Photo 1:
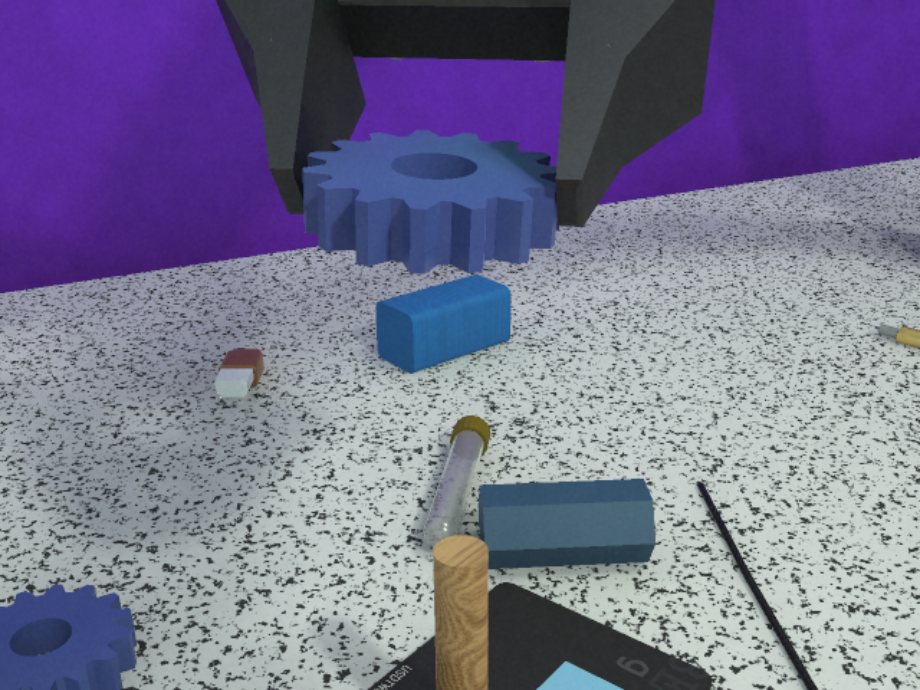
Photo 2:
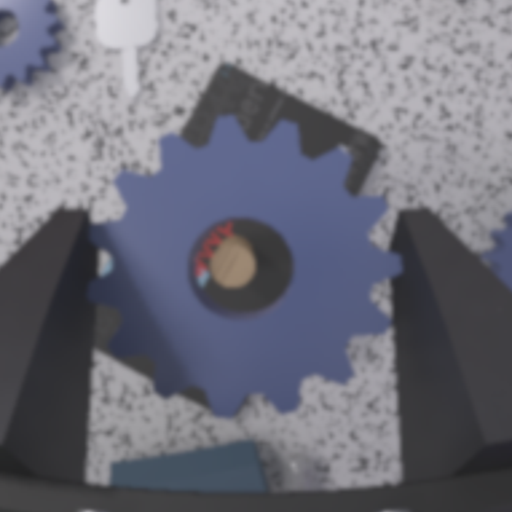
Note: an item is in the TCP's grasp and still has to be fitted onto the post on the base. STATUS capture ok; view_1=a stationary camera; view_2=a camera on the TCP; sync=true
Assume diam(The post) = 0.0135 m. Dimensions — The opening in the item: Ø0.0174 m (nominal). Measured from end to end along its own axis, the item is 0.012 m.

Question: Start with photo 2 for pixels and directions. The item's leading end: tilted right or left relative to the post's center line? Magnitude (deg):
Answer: Right, 3°
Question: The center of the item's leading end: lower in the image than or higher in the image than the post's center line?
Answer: Higher
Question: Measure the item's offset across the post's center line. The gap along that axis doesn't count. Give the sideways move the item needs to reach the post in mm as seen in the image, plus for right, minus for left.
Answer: -4 mm
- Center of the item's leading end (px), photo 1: (432, 224)
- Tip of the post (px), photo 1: (460, 550)
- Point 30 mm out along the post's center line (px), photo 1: (459, 441)
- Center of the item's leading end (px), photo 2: (245, 266)
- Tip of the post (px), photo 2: (232, 266)
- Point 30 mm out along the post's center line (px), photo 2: (230, 276)
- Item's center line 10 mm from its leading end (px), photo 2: (241, 268)
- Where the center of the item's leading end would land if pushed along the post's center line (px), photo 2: (244, 241)
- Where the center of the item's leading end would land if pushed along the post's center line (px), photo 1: (439, 567)
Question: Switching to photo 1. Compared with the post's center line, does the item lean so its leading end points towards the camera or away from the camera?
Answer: Away
